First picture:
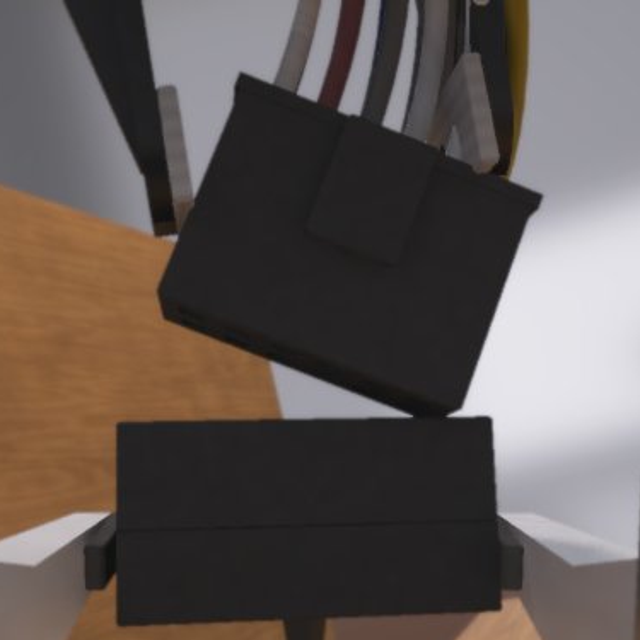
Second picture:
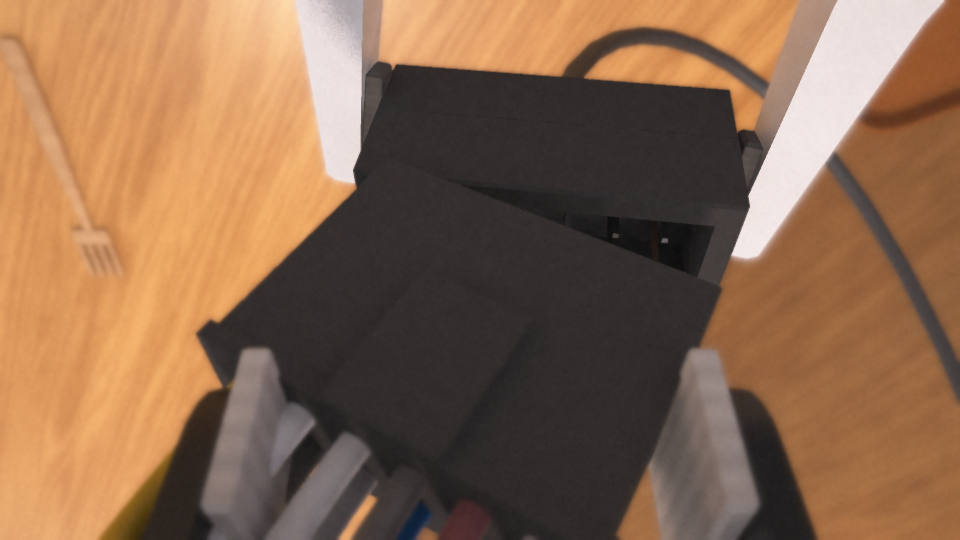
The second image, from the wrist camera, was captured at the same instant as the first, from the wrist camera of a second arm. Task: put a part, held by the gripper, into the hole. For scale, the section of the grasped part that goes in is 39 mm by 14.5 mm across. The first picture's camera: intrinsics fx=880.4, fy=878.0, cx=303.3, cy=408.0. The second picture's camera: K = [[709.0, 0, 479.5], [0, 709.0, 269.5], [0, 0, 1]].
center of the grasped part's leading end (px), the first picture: (303, 363)
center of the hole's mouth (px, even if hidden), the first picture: (299, 426)
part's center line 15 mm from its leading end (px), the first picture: (344, 256)
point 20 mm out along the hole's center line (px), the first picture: (296, 279)
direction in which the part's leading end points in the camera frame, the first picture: [-0.35, 0.93, -0.15]
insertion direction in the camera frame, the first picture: [0.03, 0.99, -0.11]
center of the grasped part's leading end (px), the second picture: (538, 261)
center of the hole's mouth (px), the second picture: (540, 253)
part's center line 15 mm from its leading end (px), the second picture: (470, 357)
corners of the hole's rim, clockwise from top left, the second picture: (380, 194), (715, 226), (686, 308), (392, 277)
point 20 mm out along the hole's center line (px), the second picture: (525, 387)
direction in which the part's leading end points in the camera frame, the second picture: [0.50, -0.65, 0.57]
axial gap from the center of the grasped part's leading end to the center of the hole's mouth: 7 mm
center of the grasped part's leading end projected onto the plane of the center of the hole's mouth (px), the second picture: (543, 216)
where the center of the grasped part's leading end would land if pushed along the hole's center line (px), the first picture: (305, 421)

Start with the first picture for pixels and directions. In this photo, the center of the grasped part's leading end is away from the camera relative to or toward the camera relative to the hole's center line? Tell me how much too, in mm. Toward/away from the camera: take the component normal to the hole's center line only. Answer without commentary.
toward, 7 mm

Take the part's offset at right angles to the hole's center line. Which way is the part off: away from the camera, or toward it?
toward

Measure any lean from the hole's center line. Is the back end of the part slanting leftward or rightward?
It slants rightward.

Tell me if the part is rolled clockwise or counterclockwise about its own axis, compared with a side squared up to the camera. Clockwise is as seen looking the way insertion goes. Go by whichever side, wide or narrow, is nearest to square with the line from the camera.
counterclockwise

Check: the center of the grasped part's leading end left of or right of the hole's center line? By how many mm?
right, 1 mm

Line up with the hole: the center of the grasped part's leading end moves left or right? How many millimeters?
left, 1 mm

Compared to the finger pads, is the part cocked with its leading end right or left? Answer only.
left

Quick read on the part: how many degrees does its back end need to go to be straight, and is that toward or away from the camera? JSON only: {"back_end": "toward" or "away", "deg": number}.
{"back_end": "toward", "deg": 3}

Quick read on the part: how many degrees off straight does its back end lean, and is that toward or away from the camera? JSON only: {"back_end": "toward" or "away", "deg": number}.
{"back_end": "away", "deg": 3}

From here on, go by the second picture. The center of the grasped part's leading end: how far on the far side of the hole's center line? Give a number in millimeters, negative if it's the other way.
-7
